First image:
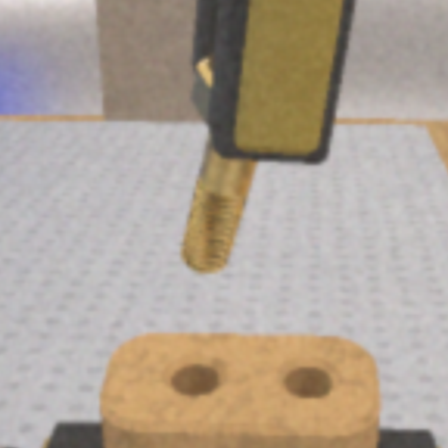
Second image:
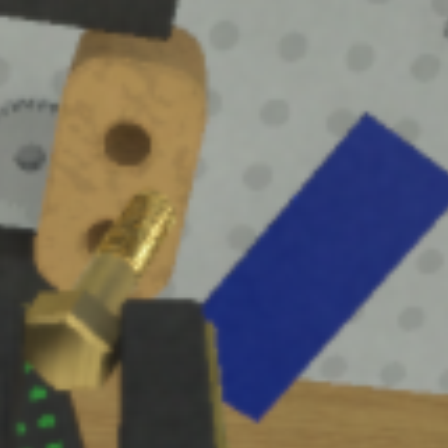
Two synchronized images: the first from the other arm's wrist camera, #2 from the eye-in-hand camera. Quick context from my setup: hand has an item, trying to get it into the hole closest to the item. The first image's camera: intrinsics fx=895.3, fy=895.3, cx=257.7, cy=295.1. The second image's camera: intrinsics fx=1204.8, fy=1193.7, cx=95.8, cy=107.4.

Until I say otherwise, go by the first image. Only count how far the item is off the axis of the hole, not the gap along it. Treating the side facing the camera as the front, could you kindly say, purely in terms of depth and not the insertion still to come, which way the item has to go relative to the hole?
Toward the front
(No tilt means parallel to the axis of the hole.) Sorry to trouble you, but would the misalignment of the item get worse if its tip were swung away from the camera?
Yes
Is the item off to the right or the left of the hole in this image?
The right
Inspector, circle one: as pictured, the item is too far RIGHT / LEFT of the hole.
Right
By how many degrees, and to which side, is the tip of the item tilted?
11° to the left
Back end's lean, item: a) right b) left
a
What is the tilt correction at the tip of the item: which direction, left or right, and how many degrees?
Right, 11°
